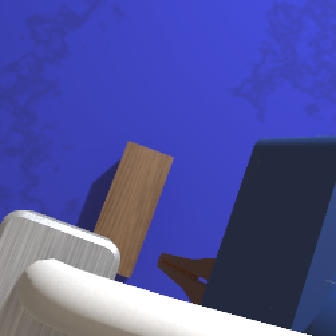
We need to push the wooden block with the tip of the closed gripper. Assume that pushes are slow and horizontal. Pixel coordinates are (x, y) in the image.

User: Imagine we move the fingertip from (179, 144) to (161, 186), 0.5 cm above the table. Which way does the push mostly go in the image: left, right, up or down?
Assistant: down

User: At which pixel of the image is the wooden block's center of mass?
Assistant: (130, 209)

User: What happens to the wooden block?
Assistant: It slides, and turns clockwise by about 10° (seen from above).
